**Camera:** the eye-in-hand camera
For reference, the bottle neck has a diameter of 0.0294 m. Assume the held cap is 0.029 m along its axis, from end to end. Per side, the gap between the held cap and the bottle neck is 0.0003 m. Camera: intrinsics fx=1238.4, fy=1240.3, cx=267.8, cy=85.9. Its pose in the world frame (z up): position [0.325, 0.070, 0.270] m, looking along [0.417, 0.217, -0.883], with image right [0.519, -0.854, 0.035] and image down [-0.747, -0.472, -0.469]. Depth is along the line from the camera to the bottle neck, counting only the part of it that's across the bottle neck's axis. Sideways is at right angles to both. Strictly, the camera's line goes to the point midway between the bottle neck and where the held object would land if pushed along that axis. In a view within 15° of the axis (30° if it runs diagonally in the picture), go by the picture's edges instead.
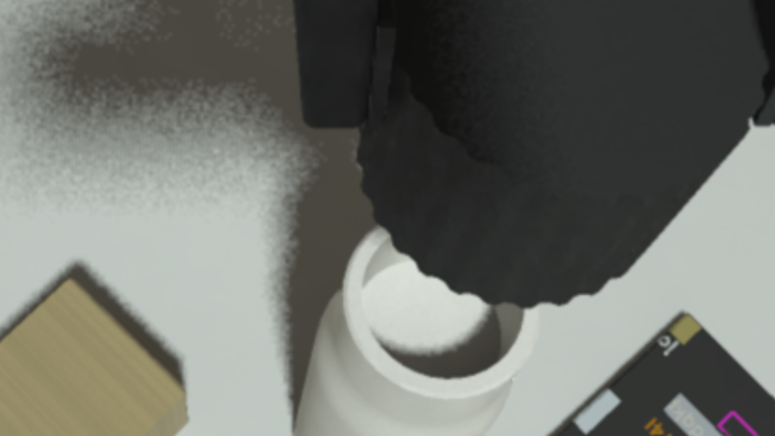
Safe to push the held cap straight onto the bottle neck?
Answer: Yes. It's lined up and straight, so guide it straight on.
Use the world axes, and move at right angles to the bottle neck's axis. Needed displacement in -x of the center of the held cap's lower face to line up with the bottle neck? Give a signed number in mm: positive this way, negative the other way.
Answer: 0.2
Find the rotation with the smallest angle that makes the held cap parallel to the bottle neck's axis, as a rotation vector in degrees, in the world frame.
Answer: [0, 0, 0]
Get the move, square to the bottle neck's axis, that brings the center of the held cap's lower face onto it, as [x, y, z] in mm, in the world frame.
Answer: [-0.2, -0.2, 0.0]
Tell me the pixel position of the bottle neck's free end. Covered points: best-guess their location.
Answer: (443, 297)
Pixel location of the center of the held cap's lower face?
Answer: (511, 158)
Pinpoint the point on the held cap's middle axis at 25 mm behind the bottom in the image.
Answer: (566, 48)
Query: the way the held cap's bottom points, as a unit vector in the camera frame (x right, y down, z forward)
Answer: [-0.04, 0.47, 0.88]
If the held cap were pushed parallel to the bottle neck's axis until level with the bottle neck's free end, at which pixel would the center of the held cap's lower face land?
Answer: (442, 296)
